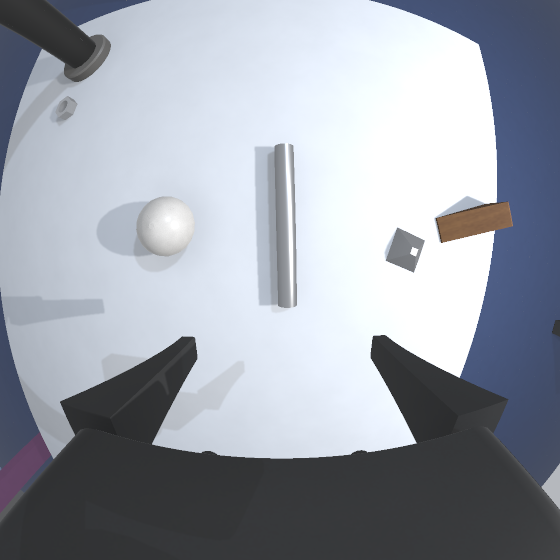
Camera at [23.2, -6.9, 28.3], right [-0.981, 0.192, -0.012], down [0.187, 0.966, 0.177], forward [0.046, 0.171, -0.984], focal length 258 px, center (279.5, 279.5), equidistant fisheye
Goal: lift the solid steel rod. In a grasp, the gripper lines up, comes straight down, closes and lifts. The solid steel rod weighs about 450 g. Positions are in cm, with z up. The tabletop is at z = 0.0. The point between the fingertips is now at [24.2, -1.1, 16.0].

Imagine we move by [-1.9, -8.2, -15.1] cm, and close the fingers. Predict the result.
It's held firmly, and lifts cleanly.

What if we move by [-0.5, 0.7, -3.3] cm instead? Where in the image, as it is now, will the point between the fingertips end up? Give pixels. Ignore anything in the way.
[293, 335]

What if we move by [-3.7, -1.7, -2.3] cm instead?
[339, 294]

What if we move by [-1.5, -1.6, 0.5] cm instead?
[308, 318]

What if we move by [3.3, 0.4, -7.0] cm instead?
[243, 322]
